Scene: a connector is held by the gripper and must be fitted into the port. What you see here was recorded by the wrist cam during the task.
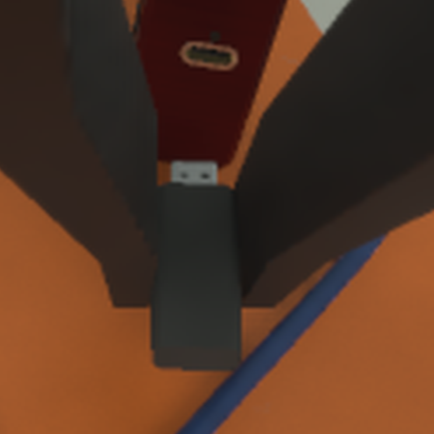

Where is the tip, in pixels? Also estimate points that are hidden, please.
(193,166)

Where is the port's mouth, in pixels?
(209,55)

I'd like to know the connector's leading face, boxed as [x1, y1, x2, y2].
[170, 160, 217, 171]

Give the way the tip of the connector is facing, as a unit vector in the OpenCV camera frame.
[0.04, -0.82, 0.57]

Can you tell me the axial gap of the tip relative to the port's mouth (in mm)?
25.1 mm

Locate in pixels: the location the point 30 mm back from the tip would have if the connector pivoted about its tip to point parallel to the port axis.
(187,297)

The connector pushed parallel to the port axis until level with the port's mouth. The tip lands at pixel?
(197,79)

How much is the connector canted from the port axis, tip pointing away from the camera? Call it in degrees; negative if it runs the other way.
-6.2

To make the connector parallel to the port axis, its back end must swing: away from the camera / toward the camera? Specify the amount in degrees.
toward, 6.2°

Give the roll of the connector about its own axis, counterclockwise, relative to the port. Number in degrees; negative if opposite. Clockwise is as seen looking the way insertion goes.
7.9

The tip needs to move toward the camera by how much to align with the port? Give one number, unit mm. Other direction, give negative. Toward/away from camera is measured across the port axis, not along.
5.4

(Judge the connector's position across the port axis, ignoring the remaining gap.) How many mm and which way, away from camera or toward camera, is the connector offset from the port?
5.4 mm away from the camera.

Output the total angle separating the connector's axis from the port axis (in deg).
6.6°
